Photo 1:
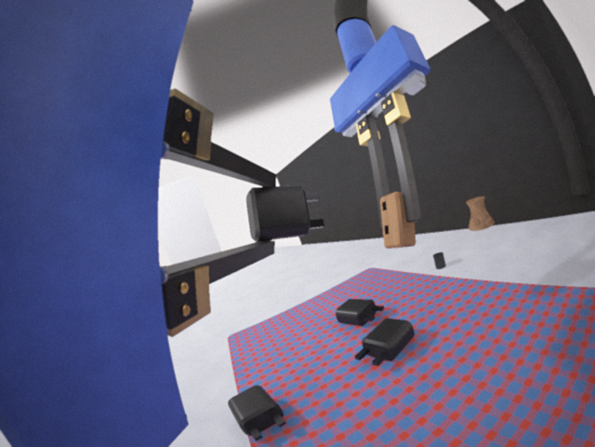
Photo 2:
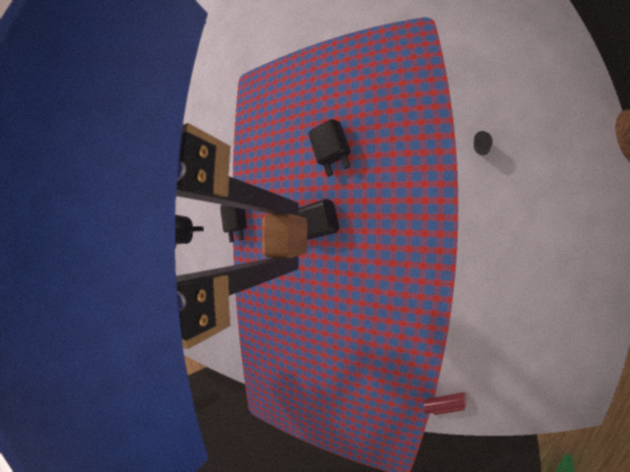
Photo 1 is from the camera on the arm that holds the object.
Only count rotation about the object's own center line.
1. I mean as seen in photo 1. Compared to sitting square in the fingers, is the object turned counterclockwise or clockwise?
Counterclockwise
